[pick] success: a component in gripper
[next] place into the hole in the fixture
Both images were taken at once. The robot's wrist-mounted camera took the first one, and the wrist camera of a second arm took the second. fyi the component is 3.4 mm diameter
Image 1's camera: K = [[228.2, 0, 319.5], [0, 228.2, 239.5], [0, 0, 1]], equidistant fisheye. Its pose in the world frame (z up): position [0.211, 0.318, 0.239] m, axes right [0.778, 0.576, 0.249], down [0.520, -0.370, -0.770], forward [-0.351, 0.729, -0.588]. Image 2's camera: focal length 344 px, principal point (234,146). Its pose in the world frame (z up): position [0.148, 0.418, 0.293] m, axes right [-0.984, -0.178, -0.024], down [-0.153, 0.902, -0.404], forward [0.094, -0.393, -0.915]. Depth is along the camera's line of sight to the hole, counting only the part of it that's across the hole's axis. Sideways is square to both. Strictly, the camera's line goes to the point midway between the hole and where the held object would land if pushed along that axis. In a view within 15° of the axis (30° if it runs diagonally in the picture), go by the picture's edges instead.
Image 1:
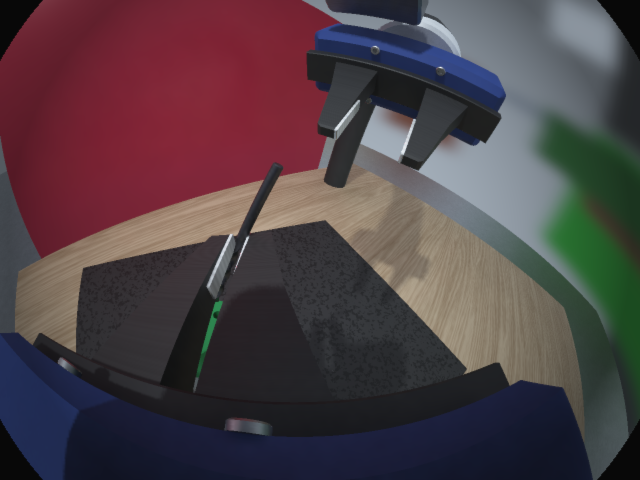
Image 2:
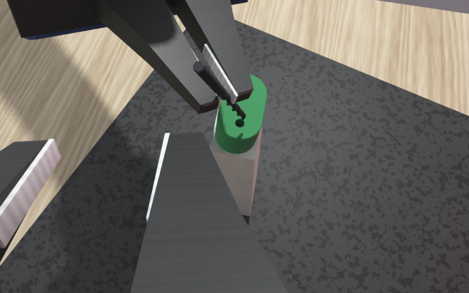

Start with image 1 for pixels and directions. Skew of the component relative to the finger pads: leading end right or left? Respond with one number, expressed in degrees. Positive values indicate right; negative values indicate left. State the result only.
-33
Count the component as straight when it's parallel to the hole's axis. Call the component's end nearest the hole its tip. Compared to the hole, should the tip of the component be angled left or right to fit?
Right.
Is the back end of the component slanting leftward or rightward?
It slants rightward.
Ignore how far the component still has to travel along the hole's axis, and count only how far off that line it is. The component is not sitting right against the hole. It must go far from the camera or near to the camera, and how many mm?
Near to the camera, by 1 mm.
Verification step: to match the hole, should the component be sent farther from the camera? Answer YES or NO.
NO
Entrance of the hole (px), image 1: (217,314)
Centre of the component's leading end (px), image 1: (215,300)
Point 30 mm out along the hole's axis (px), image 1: (205,261)
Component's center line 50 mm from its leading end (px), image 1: (261,198)
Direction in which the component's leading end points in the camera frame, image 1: [-0.52, 0.76, 0.40]
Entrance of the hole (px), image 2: (239,123)
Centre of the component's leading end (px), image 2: (243,117)
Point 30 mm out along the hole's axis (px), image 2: (249,88)
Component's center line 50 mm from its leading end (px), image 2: (211,80)
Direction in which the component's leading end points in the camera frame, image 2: [0.22, 0.14, 0.96]
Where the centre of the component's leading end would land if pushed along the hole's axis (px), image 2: (241,125)
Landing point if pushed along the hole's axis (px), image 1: (218,312)
